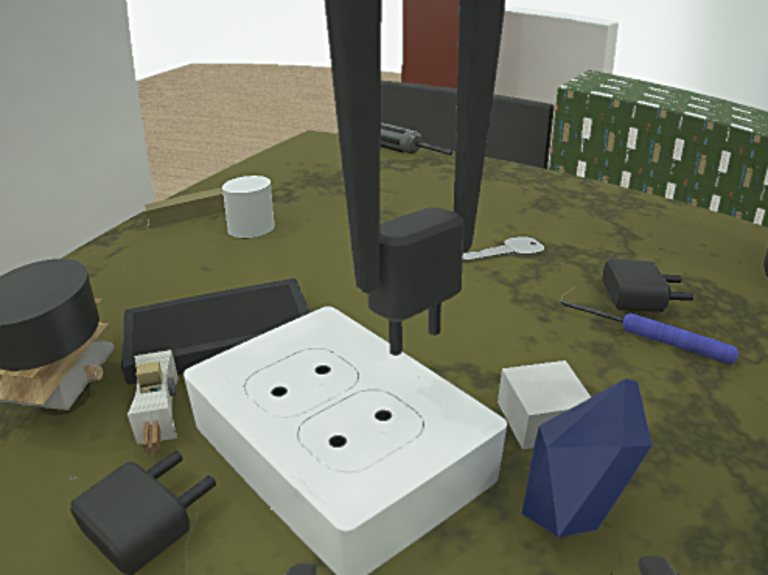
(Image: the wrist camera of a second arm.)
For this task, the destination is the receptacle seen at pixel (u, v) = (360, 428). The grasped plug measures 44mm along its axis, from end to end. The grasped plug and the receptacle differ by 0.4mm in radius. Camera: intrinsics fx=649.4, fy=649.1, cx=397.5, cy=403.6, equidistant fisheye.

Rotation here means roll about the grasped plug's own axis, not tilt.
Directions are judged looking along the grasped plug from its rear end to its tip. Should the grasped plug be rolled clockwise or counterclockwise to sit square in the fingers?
Clockwise

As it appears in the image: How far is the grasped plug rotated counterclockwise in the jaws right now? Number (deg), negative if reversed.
3

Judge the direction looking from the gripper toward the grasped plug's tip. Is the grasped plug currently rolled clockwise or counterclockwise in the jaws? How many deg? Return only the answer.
Counterclockwise, 3 degrees
